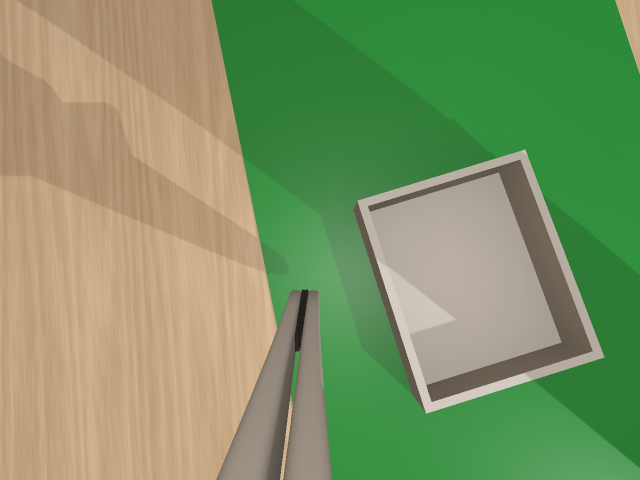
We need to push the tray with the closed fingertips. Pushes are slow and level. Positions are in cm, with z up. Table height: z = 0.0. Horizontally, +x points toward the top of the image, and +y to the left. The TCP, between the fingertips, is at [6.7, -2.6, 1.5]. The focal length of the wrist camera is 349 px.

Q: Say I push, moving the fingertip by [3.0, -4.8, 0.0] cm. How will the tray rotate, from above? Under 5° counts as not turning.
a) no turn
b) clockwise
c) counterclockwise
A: b
